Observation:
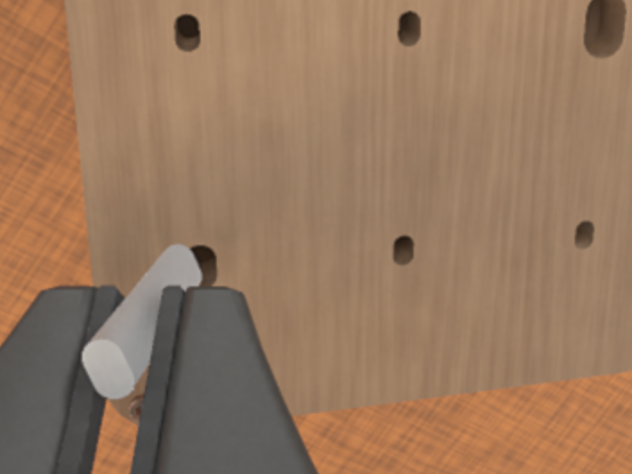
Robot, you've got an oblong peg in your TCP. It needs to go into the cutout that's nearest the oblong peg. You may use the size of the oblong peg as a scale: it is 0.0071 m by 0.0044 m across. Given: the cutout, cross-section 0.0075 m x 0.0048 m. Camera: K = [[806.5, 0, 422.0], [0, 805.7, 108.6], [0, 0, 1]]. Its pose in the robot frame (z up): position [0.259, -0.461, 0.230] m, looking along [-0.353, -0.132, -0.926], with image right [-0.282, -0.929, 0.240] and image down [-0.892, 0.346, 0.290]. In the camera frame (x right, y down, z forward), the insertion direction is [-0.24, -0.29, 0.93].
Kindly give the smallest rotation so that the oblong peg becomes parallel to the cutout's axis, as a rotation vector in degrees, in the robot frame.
[11, -10, 0]
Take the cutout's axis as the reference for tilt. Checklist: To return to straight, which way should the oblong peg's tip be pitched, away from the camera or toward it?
The tip should be pitched 5° toward the camera.
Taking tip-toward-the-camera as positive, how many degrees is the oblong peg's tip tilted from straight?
-5 degrees
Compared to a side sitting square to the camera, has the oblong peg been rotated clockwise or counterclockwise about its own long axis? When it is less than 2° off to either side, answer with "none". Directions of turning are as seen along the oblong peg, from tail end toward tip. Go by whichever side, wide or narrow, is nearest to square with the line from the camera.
Clockwise
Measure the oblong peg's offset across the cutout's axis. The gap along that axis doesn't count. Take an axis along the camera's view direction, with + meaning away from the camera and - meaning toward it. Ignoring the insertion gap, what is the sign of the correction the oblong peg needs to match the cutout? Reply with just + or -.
+
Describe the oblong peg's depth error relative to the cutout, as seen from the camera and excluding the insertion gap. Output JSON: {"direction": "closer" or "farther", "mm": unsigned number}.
{"direction": "closer", "mm": 2.6}
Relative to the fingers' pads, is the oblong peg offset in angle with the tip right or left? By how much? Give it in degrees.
0°
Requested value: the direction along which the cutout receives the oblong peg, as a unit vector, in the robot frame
[0.00, 0.00, -1.00]
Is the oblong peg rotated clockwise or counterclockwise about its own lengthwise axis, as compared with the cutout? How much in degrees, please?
Counterclockwise, 21°
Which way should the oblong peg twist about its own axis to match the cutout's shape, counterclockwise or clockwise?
Clockwise
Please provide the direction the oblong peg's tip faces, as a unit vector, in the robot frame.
[-0.17, -0.18, -0.97]
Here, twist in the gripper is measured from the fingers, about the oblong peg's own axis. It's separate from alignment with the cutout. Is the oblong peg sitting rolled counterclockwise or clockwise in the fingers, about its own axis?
Counterclockwise
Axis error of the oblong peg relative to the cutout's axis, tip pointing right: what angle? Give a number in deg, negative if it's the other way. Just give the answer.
+14
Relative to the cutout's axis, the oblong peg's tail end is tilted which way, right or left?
Left
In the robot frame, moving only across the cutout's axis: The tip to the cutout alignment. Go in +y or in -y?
-y
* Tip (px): [182, 267]
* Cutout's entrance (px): [200, 267]
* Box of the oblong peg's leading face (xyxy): [162, 244, 201, 290]
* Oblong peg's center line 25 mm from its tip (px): [119, 354]
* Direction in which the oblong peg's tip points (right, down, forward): [-0.01, -0.19, 0.98]
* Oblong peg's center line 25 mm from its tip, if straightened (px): [174, 372]
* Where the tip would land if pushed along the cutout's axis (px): [183, 252]
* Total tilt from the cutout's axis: 15°
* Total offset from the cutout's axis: 3.6 mm
